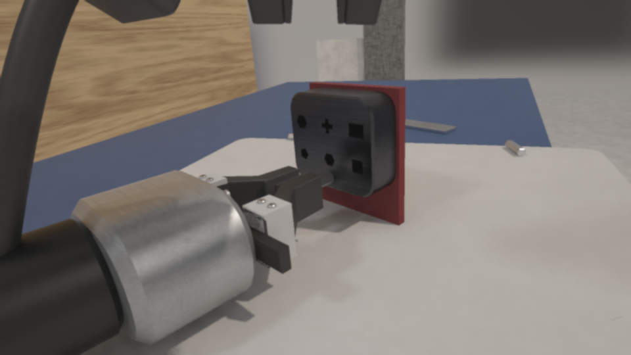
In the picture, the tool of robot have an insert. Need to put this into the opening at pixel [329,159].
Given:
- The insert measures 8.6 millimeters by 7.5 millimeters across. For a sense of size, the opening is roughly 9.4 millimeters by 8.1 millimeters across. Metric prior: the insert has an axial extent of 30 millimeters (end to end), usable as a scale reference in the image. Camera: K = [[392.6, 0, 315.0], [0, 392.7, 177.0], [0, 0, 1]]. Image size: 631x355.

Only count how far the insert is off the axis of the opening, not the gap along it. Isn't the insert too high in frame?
No

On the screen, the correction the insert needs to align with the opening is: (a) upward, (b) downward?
(a) upward

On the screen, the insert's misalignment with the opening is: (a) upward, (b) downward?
(b) downward

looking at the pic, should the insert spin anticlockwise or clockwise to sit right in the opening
anticlockwise

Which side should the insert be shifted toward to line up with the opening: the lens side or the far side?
the lens side
